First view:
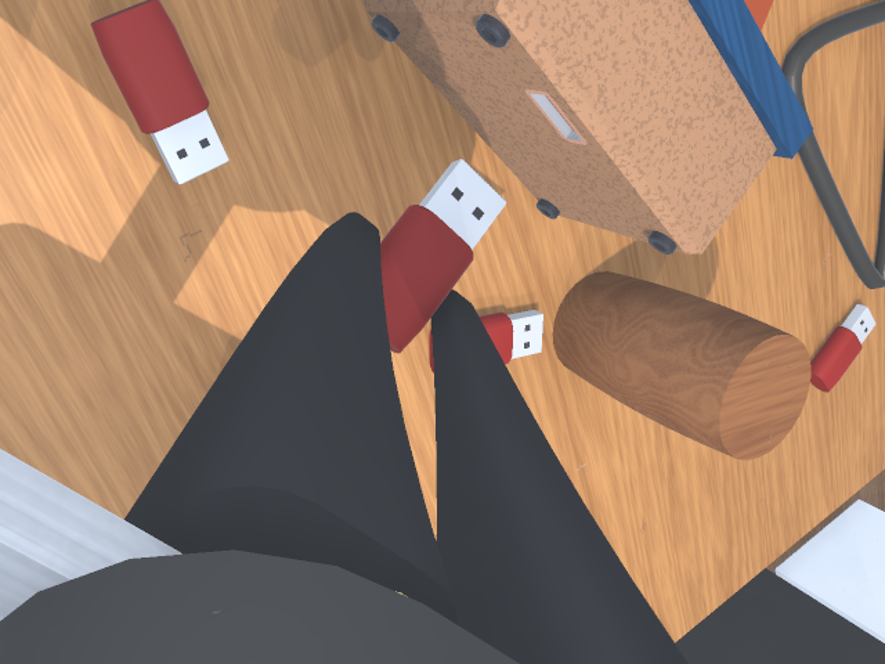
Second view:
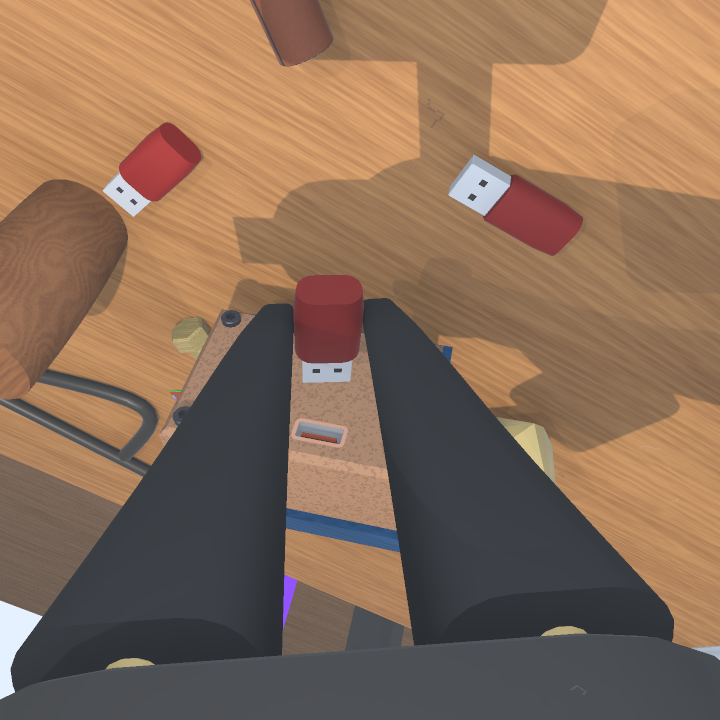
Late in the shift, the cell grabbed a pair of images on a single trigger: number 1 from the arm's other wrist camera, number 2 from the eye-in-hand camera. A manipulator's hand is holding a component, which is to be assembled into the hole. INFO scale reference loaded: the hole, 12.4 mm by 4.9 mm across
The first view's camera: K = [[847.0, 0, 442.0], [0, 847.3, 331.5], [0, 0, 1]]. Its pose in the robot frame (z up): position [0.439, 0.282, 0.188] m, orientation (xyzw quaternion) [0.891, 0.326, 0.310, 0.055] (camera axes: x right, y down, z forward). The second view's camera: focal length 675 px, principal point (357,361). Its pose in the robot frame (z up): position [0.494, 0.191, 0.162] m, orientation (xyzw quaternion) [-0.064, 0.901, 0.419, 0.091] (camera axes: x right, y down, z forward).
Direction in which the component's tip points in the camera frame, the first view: [0.57, -0.79, 0.23]
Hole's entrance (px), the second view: (319,432)
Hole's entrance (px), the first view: (556,117)
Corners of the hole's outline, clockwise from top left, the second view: (299,421), (344,429), (340,444), (294,435)
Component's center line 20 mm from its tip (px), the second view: (327,329)

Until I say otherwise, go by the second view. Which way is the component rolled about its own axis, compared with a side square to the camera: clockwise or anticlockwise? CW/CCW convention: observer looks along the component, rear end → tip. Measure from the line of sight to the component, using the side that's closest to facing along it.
Anticlockwise
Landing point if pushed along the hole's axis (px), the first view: (532,111)

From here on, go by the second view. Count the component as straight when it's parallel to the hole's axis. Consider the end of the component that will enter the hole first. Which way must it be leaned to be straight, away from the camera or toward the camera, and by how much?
Toward the camera, 8°

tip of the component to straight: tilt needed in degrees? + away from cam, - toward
-8°
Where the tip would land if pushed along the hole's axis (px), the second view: (328,413)

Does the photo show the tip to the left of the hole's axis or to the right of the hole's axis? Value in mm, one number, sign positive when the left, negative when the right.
-2.6

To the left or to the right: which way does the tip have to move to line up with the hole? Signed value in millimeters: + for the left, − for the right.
2.6
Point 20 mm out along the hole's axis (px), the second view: (316,386)
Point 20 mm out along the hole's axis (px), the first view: (491,204)
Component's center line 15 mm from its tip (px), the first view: (433,243)

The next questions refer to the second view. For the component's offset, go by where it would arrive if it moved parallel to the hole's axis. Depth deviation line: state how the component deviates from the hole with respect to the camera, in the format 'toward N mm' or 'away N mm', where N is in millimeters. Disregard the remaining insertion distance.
away 6.0 mm

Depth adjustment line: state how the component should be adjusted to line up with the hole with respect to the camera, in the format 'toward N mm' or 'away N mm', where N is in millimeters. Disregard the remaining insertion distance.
toward 6.0 mm
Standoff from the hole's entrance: 16.7 mm
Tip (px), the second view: (326,375)
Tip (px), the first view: (480,182)

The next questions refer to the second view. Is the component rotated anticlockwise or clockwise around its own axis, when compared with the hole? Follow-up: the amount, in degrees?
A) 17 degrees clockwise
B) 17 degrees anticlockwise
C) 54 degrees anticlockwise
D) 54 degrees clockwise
B

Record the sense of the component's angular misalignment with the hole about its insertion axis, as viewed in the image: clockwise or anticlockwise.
anticlockwise
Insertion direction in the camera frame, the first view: [0.59, -0.80, 0.08]
